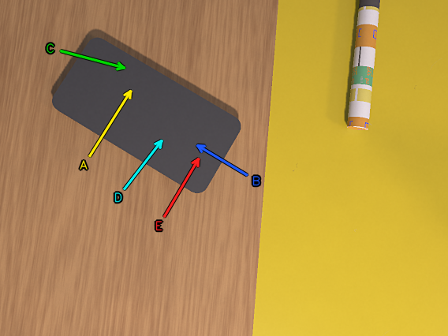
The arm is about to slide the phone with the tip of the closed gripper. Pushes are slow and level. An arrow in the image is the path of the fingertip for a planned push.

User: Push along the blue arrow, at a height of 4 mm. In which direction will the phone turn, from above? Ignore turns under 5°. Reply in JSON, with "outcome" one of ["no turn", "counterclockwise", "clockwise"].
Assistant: {"outcome": "no turn"}

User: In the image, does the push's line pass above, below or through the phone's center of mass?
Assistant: Through it

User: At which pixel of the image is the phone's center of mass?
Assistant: (146, 114)

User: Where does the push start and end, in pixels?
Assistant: From (246, 174) to (197, 145)
